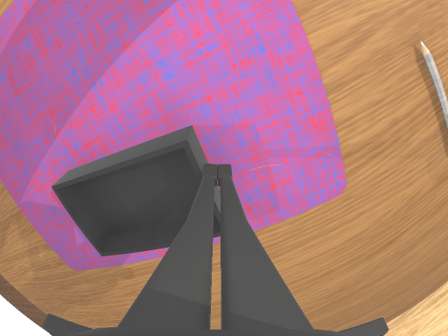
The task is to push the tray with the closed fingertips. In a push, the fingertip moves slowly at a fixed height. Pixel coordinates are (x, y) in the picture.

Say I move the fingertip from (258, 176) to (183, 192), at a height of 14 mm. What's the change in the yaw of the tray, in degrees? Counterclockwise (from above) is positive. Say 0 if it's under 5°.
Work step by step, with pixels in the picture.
In the picture, it goes mostly left.
The center of mass is at (139, 198).
The push's line passes through the center of mass.
Pushing left, through the center of mass, slides it with almost no turn.
Answer: 0
